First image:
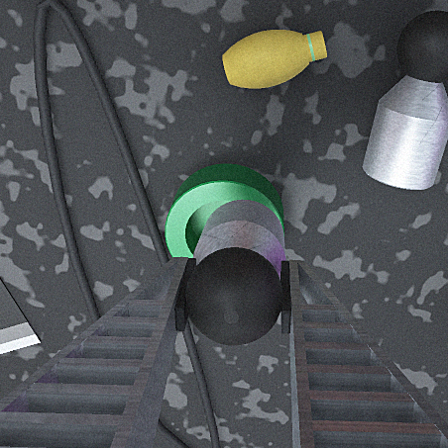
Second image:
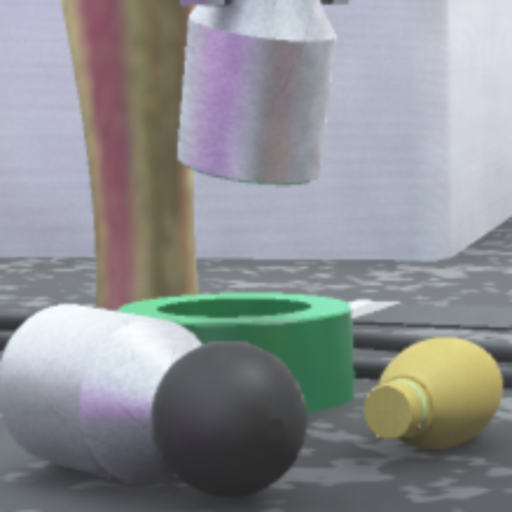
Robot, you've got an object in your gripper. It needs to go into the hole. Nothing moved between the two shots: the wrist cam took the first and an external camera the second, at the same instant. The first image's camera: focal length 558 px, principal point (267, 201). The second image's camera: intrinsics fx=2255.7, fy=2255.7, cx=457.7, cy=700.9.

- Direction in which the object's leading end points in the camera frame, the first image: [0.00, -0.24, 0.97]
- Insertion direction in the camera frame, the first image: [0.01, -0.42, 0.91]
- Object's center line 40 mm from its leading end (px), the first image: (234, 299)
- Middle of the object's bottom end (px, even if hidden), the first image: (243, 238)
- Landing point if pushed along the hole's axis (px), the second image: (254, 317)
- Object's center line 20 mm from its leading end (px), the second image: (262, 33)
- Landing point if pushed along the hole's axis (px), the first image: (247, 203)
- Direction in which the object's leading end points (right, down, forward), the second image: [-0.14, 0.90, 0.41]
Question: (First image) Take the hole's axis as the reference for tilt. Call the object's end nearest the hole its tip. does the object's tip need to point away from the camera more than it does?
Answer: no
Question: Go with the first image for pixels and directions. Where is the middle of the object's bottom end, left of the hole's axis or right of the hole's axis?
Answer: Right
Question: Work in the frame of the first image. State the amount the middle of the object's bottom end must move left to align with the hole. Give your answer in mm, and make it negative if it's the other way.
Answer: 6
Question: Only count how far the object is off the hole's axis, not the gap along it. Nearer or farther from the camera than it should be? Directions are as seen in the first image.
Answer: nearer
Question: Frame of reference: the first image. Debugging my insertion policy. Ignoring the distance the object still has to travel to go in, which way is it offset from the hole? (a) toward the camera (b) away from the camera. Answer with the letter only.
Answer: a
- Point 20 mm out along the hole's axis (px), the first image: (218, 270)
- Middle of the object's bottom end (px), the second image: (248, 168)
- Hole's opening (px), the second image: (234, 307)
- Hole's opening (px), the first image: (224, 236)
